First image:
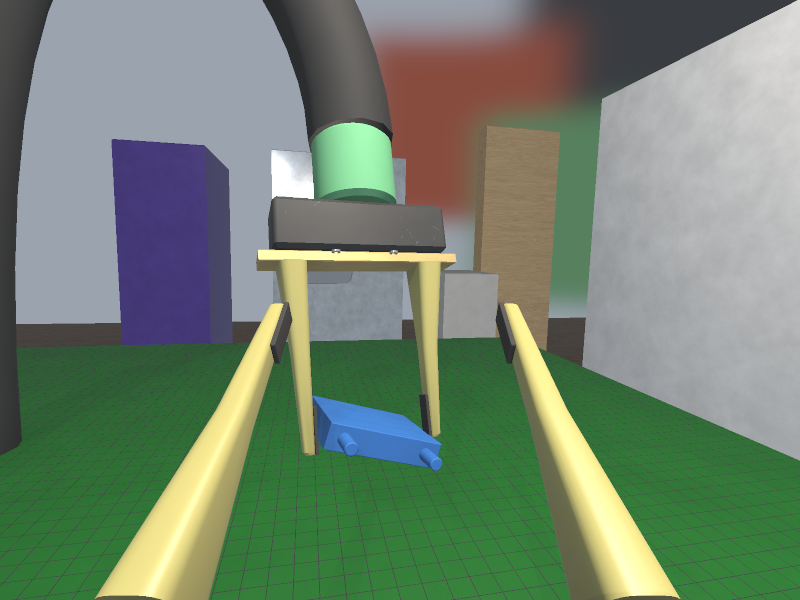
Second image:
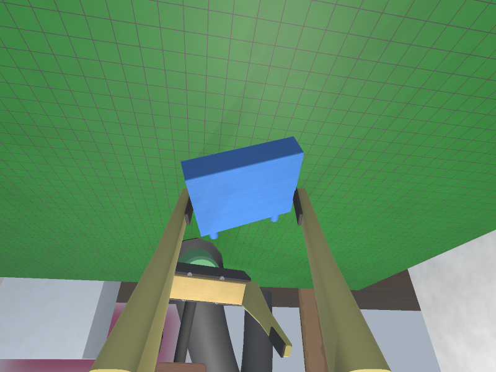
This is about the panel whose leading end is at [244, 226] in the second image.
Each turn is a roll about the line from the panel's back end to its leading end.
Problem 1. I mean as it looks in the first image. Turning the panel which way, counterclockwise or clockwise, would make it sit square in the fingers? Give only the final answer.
counterclockwise
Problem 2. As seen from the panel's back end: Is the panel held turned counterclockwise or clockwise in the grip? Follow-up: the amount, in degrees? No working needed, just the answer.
18° counterclockwise
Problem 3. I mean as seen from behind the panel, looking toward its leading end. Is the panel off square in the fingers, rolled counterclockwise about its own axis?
yes
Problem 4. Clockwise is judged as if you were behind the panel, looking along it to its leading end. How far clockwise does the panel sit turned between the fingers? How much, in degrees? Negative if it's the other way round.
-18
